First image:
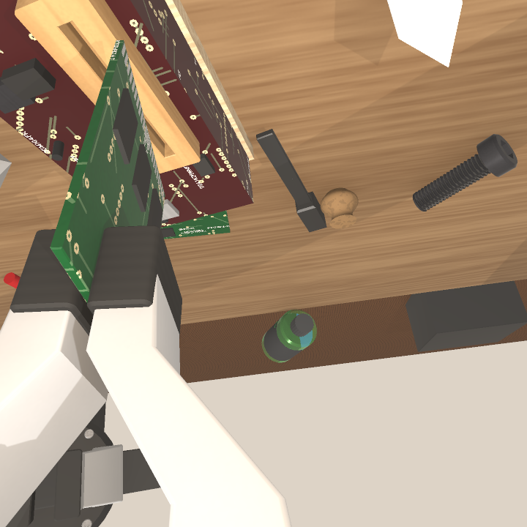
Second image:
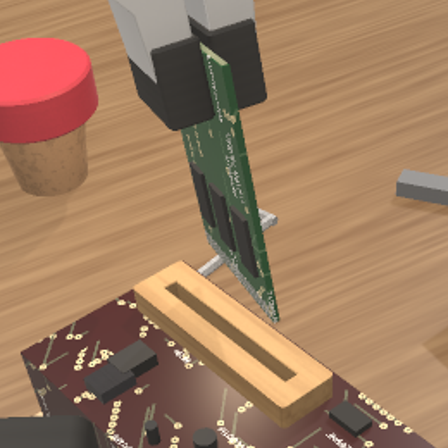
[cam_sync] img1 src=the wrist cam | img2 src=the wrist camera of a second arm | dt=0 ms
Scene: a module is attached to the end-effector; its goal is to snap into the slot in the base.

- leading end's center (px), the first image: (144, 130)
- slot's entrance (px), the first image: (126, 102)
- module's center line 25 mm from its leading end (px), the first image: (131, 202)
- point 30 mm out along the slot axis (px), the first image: (122, 195)
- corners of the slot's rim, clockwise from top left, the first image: (58, 27), (72, 21), (175, 154), (164, 157)
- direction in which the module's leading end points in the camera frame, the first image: [-0.05, -0.81, 0.59]
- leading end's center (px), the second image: (241, 279)
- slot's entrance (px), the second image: (227, 328)
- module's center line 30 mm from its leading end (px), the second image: (214, 158)
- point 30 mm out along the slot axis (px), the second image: (215, 225)
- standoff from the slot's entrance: 12.0 mm
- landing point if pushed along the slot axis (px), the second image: (245, 317)
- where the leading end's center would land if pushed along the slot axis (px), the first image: (145, 96)

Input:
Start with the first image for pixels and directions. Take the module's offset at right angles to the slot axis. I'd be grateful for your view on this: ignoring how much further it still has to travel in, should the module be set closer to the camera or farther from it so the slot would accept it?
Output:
farther

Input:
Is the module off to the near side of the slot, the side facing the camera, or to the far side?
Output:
near

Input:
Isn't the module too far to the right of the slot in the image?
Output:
Yes

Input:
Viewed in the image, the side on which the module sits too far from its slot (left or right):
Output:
Right

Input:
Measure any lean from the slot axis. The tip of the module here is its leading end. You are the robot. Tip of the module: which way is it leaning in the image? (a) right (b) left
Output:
a

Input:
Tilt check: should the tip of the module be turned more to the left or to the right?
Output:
left

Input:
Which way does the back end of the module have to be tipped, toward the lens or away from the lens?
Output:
Away from the lens

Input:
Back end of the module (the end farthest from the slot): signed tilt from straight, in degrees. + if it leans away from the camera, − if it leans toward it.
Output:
-8.8°

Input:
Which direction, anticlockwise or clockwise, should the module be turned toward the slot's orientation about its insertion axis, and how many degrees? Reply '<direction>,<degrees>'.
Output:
anticlockwise,17.7

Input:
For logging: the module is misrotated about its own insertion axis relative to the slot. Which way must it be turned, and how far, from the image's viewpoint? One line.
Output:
counterclockwise 17.7 degrees
